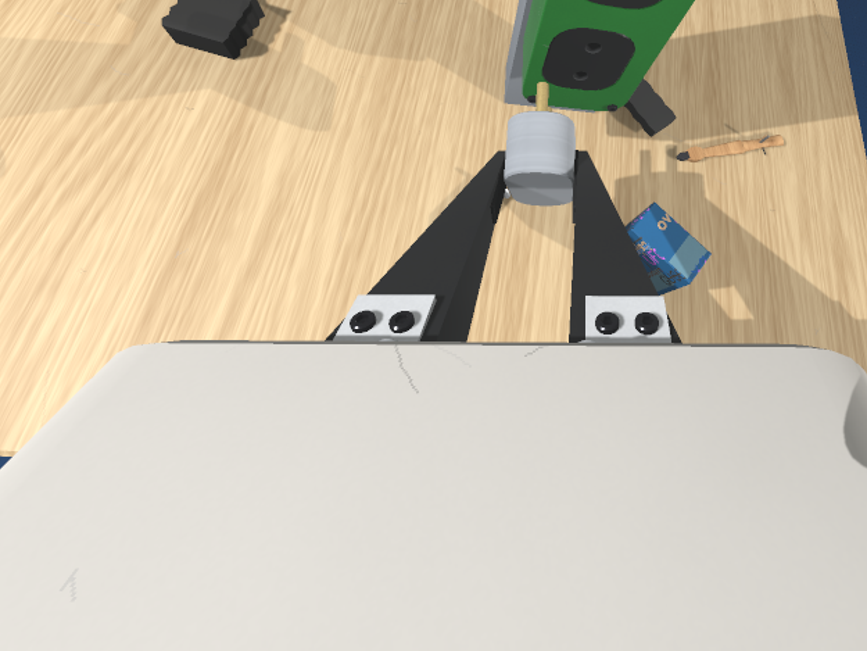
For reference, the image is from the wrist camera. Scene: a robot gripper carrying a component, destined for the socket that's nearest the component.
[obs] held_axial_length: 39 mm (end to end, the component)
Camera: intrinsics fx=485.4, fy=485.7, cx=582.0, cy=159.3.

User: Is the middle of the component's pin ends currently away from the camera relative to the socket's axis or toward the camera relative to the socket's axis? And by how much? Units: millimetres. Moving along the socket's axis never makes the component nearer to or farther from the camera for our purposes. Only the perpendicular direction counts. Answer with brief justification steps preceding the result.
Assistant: Tip at (545, 96), socket at (586, 62)
Gap along the axis ≈ 11.2 mm
Pushed straight in, it lands at (545, 72)
Its miss has a component of 9.4 px away from the camera
Scale that way ≈ 1.46 px/mm
Offset = 9.4 / 1.46 = 6.4 mm
=> away, 6.4 mm

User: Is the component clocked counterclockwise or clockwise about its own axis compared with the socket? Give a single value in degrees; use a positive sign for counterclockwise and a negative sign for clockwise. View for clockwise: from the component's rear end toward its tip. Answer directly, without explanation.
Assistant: 15

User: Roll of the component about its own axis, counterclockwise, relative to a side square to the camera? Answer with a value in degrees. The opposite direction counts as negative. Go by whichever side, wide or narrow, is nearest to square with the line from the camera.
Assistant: 6

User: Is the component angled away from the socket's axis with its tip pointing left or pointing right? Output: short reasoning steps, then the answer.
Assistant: Tip at (545, 96)
30 mm back along its center line: (542, 168)
If it were straight, that would be at (544, 167)
The difference has a component of 2.4 px left
At about 2.74 px/mm, that's 2.4 / 2.74 = 0.9 mm
Its rear end leans asin(0.9 / 30) = 2° that way, so its tip points right
=> right

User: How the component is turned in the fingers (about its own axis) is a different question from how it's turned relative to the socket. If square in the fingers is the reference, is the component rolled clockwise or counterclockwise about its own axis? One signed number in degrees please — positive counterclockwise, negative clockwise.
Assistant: 0
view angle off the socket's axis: 55°
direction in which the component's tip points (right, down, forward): [0.01, -0.93, 0.37]
